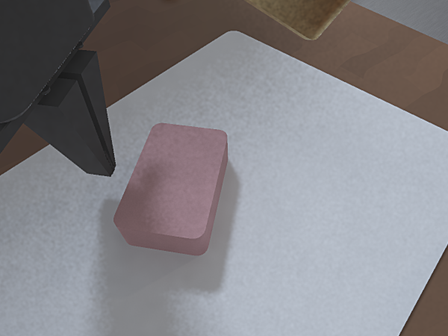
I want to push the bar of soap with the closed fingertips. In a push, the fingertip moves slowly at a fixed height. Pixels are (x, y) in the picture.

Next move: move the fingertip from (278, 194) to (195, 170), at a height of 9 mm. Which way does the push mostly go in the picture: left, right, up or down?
left

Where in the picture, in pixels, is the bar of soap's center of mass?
(178, 184)

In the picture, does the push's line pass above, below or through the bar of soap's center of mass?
Above it

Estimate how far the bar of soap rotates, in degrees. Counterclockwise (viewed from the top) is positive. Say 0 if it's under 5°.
19
